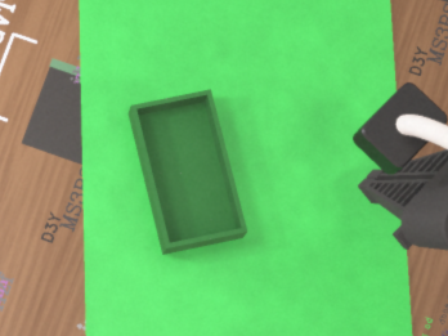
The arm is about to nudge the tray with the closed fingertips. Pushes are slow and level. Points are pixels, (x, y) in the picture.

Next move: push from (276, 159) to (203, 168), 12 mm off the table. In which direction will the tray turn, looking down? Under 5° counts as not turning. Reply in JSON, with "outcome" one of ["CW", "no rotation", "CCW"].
{"outcome": "no rotation"}
